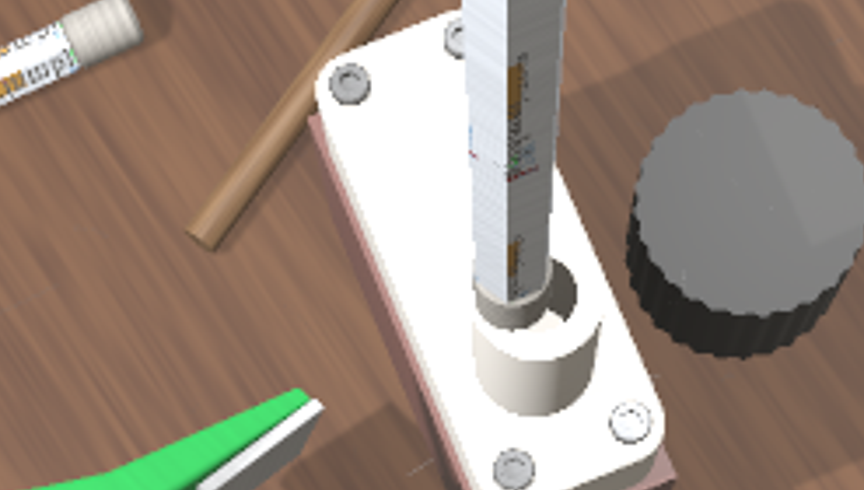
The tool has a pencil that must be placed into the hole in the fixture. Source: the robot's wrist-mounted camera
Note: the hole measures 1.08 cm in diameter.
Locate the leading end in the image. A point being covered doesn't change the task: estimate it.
[511, 296]
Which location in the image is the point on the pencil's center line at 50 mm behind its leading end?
[513, 161]
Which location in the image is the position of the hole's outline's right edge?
[577, 295]
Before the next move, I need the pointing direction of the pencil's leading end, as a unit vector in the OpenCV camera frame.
[0.02, 0.13, 0.99]
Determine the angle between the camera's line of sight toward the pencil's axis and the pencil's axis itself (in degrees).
17°
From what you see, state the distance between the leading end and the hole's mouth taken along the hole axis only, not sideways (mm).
1.5 mm
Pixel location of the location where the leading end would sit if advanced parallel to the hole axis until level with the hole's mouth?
[511, 300]
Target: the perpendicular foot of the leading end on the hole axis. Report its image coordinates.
[537, 290]
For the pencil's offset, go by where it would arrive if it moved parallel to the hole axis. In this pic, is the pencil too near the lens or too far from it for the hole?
Too near
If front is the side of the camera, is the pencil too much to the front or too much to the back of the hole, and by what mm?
Too much to the front, 0.9 mm.
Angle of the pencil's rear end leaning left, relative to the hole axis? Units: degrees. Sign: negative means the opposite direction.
0
